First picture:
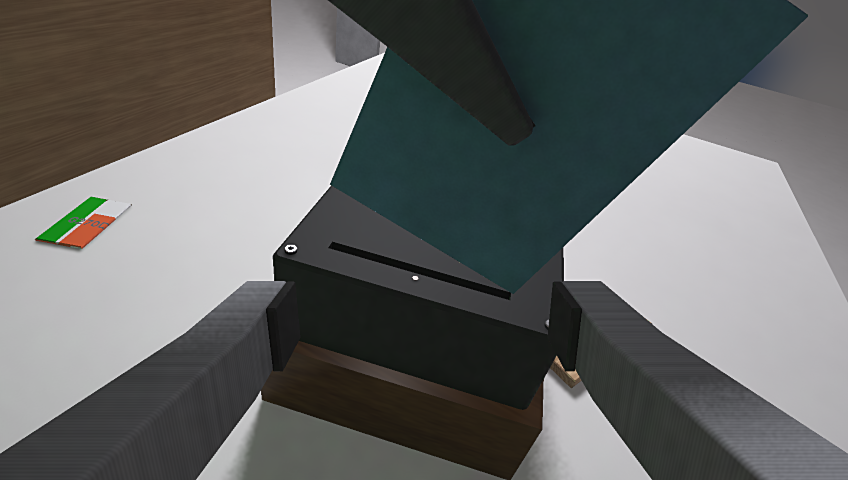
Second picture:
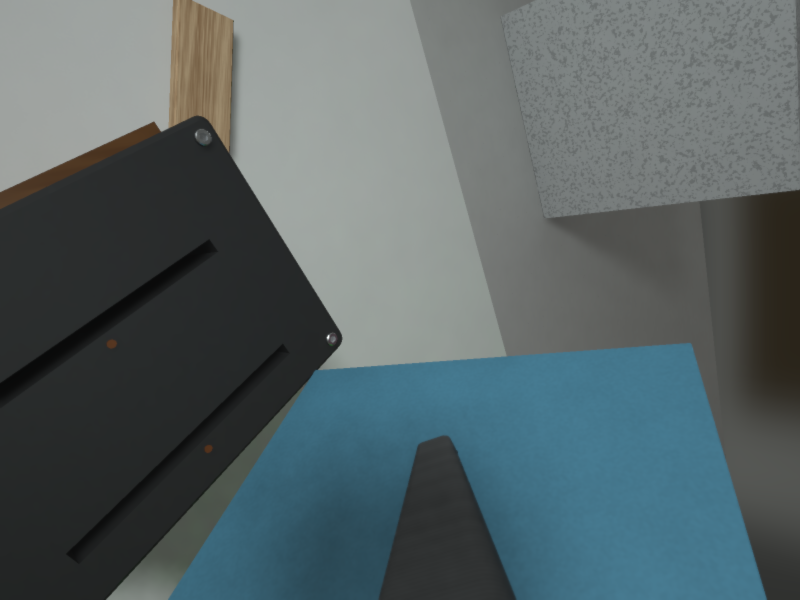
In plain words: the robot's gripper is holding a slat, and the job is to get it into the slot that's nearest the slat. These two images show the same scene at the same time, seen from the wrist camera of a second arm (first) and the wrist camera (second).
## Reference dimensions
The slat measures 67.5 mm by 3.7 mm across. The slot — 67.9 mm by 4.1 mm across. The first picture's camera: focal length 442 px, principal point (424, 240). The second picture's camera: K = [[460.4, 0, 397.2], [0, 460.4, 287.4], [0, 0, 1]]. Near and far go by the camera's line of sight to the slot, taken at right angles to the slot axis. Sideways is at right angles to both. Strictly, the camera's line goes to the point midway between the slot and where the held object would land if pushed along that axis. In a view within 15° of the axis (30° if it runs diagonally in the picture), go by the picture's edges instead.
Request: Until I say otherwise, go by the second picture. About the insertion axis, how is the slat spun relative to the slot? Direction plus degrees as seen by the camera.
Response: CW 2°
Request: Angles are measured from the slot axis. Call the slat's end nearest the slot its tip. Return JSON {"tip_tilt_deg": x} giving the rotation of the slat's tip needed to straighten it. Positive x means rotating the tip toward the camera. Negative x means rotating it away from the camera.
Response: {"tip_tilt_deg": -9}
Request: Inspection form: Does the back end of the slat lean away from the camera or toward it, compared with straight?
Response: The back end leans 9° away from the camera.
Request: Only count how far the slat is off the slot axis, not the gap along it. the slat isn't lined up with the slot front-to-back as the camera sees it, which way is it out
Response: back, away from the camera
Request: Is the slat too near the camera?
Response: No
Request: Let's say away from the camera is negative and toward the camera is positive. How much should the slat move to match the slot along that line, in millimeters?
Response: +7.3 mm
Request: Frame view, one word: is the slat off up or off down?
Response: down
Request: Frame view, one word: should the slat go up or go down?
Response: up
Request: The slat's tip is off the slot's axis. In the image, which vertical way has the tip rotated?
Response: Down
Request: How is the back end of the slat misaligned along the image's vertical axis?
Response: Tilted up
